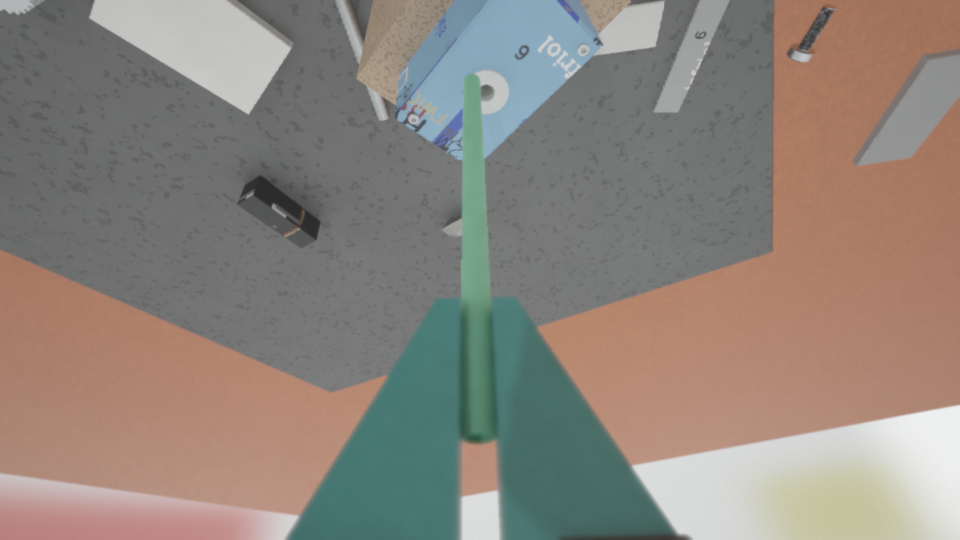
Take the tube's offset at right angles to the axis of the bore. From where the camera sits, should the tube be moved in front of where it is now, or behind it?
behind

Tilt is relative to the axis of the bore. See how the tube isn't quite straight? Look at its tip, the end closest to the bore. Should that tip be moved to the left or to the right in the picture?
Left

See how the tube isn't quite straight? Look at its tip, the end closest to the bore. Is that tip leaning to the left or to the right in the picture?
Right

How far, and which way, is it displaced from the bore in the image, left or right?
4.6 mm left

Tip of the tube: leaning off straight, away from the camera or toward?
Away

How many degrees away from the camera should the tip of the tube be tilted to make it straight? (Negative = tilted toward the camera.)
-2°

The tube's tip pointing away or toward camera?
away
